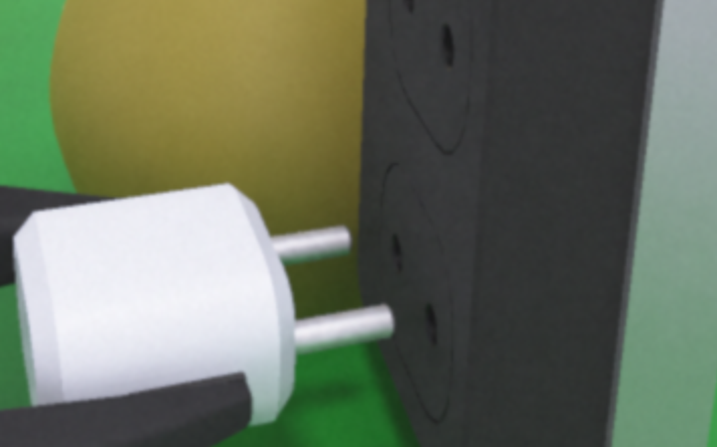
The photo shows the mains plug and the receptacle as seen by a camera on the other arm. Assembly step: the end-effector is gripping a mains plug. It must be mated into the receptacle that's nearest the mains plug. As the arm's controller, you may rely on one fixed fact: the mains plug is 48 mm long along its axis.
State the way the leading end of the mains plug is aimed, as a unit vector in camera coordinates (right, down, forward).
[0.94, -0.09, 0.33]
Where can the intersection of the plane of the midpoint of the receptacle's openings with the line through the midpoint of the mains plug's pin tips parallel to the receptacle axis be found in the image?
(416, 272)
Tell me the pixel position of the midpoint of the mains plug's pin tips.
(368, 278)
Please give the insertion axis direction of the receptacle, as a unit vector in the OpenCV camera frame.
[0.97, -0.06, 0.25]
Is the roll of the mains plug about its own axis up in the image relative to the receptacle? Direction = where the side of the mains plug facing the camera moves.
No
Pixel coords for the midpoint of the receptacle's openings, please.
(413, 288)
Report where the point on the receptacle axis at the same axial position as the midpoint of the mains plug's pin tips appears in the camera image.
(365, 293)
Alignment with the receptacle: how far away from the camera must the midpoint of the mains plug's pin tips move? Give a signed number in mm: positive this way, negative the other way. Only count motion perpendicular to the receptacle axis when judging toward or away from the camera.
3
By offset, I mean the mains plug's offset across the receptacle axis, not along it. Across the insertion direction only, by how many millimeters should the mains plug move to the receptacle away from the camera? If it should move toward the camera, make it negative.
+3 mm
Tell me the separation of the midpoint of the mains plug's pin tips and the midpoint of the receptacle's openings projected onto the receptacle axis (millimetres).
7 mm
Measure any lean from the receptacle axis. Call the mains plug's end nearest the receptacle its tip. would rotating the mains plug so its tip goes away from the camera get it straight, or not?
no
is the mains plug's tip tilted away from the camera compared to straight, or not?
yes
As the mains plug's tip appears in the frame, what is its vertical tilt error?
Tip tilted up
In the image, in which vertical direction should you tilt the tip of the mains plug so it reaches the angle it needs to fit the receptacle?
Down
